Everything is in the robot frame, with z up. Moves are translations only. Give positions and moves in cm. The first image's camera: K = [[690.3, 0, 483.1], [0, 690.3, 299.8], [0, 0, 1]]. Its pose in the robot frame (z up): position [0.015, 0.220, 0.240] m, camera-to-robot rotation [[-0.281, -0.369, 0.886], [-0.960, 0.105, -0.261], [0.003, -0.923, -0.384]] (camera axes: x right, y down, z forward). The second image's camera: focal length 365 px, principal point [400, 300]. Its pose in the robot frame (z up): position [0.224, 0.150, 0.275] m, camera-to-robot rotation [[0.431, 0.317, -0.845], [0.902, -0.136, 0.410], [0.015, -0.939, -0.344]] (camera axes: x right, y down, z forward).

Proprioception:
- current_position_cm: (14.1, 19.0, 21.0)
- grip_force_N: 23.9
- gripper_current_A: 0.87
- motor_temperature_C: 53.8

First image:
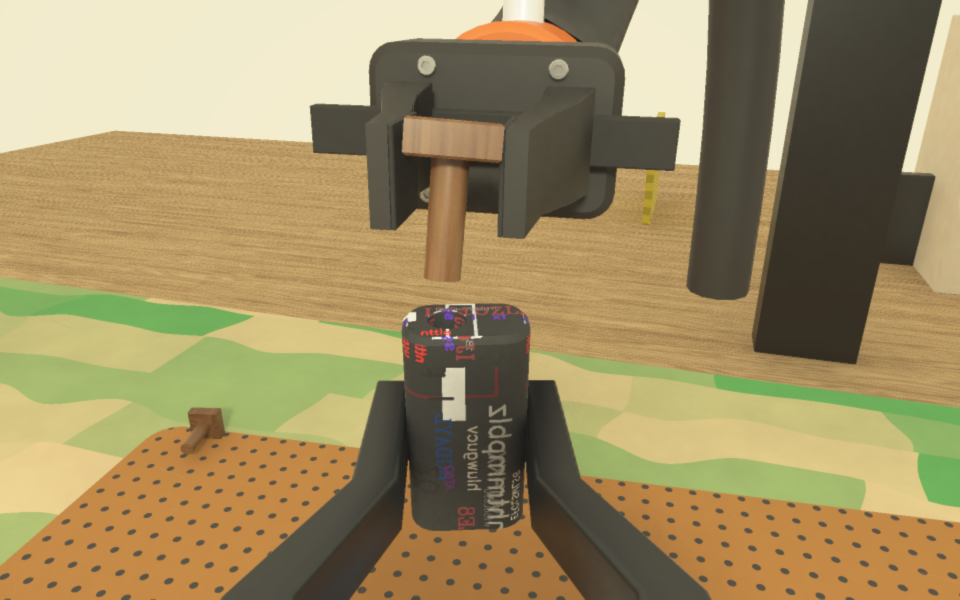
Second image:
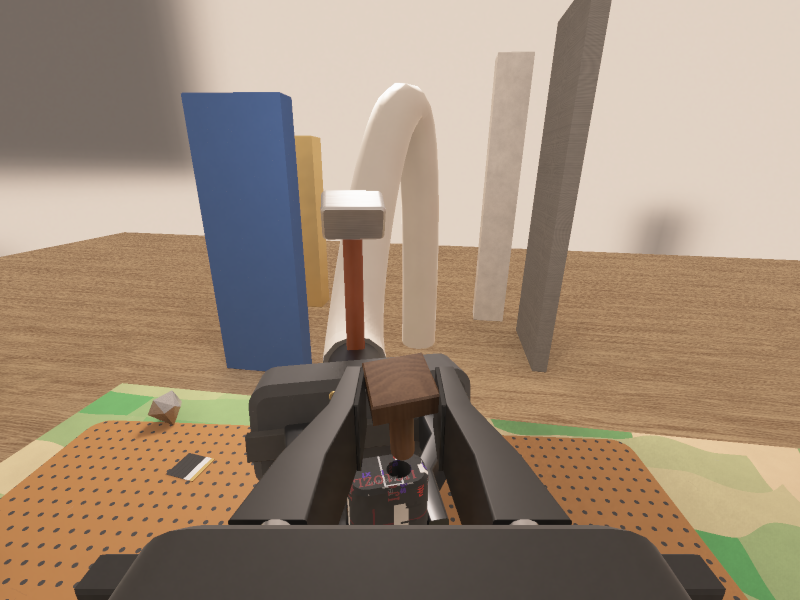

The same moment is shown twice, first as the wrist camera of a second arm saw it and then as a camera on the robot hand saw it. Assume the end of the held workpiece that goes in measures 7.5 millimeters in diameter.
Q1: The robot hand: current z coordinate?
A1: 21.0
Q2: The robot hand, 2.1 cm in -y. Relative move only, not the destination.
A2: (0.0, -2.1, 0.0)
